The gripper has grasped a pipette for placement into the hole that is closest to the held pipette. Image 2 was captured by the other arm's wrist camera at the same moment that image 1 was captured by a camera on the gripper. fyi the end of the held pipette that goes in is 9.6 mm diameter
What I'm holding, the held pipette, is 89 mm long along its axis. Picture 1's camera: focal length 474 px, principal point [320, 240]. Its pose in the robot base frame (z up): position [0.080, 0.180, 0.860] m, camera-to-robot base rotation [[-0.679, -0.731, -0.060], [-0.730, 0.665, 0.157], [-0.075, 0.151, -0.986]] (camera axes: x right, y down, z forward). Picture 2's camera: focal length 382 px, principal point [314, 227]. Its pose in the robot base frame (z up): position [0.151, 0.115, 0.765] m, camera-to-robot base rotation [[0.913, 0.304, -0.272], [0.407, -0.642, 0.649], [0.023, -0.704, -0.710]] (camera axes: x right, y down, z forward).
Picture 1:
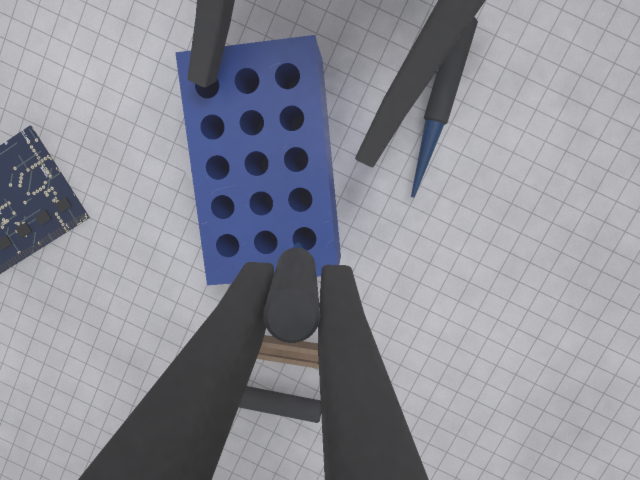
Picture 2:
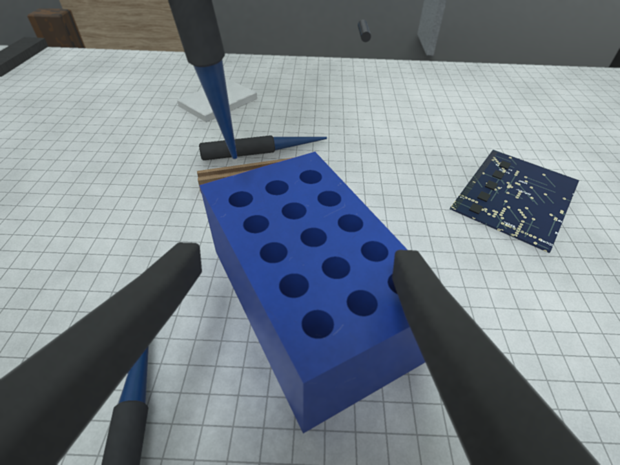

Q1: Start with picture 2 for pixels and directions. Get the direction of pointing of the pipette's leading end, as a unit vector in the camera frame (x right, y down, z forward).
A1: [0.08, 0.68, 0.73]
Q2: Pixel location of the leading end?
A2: [234, 157]
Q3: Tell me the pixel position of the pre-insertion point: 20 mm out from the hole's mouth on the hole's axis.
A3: [235, 161]
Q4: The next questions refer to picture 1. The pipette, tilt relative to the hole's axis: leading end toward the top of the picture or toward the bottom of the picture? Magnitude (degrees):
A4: Up, 1 degree
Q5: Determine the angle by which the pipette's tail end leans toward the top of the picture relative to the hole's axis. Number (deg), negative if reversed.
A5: -1
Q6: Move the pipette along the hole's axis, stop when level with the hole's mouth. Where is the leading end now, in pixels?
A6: [304, 236]
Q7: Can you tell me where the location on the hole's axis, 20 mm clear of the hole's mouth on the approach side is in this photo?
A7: [298, 246]
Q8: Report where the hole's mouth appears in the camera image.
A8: [304, 239]
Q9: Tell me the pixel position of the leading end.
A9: [298, 244]
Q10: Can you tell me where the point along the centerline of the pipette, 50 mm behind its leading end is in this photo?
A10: [295, 274]
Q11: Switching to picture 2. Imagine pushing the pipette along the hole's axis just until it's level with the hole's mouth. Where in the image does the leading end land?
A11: [241, 200]
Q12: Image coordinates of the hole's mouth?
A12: [240, 199]
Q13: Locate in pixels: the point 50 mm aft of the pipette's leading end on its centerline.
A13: [196, 21]
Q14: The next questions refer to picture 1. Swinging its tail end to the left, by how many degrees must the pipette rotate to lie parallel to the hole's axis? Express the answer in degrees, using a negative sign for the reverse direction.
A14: 6
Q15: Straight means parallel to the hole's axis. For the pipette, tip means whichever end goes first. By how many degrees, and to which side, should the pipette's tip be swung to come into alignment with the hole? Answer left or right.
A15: 6 degrees, right
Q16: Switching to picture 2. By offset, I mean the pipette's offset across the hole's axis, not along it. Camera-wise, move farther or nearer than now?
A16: Farther
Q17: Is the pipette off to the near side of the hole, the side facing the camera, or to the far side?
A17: near
